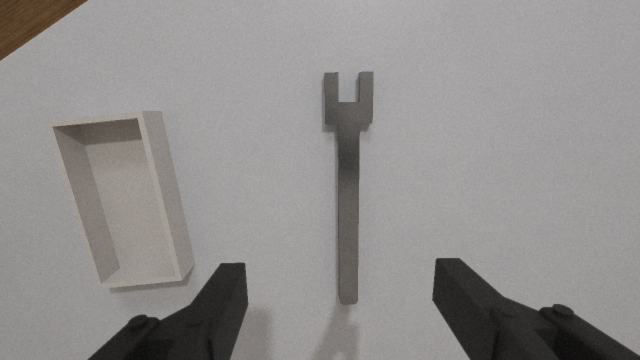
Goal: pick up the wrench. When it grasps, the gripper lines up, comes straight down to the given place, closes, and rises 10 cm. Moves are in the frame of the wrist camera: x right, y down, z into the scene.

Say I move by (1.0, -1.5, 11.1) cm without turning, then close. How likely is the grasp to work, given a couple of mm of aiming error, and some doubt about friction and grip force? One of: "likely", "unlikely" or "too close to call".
likely

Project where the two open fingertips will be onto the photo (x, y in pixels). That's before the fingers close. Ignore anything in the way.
(296, 213) and (391, 211)

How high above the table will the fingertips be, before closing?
0.5 cm

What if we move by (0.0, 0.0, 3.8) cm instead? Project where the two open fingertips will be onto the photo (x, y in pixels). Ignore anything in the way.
(264, 258) and (406, 255)

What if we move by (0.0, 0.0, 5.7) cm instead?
(270, 250) and (395, 247)

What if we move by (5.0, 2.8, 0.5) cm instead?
(370, 347) and (548, 342)

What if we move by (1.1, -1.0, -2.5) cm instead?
(262, 282) and (501, 276)
